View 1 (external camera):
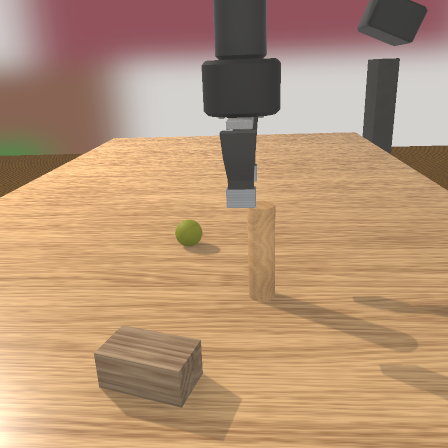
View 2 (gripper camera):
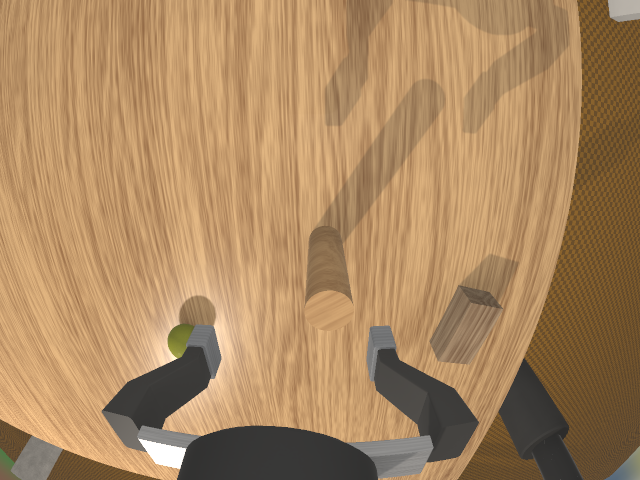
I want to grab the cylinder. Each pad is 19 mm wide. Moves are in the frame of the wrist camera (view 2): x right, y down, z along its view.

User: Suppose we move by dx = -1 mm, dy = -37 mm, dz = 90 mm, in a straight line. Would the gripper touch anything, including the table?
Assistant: Yes.

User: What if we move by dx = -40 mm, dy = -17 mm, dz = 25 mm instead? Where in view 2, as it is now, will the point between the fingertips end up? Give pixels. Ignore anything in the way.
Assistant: (224, 298)

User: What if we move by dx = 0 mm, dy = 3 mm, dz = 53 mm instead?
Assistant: (298, 323)

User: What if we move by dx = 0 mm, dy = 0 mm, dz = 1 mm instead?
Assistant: (291, 344)

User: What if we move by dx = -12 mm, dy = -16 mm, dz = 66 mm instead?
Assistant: (281, 290)

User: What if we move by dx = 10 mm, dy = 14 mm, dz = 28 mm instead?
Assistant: (313, 352)

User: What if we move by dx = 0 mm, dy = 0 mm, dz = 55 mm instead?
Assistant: (299, 317)

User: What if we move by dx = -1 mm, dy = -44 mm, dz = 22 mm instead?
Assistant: (292, 250)

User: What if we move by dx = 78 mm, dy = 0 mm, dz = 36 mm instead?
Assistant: (427, 322)
